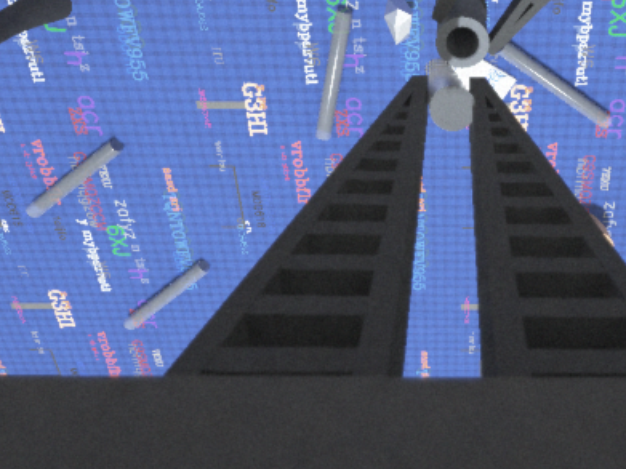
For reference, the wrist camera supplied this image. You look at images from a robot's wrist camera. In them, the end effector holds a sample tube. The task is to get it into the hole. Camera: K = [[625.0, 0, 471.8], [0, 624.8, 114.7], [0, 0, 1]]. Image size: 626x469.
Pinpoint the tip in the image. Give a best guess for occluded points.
(438, 72)
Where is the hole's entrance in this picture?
(462, 43)
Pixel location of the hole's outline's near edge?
(462, 27)
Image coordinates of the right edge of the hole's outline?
(478, 43)
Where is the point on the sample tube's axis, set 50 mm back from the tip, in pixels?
(444, 88)
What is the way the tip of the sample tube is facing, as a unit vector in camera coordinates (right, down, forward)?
[-0.09, -0.16, 0.98]
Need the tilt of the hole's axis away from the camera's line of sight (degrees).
18°
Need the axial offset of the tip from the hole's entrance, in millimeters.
11.0 mm
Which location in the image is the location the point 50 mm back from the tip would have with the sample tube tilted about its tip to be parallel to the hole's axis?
(434, 133)
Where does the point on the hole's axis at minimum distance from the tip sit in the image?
(462, 52)
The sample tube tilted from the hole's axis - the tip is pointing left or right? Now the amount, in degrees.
Left, 3°
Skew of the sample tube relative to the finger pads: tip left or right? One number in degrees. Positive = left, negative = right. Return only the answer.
3
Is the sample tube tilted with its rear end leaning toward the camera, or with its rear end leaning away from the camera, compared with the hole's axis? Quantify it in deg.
Toward, 16°
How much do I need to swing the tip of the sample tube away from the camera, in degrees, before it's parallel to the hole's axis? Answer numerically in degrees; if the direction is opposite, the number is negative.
-16
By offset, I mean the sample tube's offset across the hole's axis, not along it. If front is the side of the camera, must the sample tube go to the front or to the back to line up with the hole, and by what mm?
To the front, 7.4 mm.
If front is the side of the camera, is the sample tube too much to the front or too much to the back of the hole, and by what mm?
Too much to the back, 7.4 mm.
